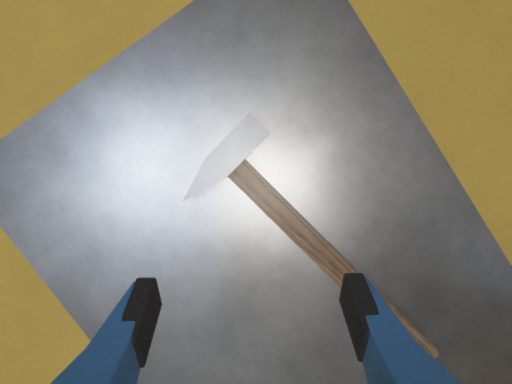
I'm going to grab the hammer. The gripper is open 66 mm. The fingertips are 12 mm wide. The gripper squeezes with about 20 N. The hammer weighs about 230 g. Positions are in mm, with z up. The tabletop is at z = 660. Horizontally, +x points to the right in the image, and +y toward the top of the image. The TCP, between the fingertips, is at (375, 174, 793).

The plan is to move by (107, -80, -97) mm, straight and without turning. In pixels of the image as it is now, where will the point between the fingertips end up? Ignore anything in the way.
(403, 343)

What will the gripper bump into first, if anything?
Nothing
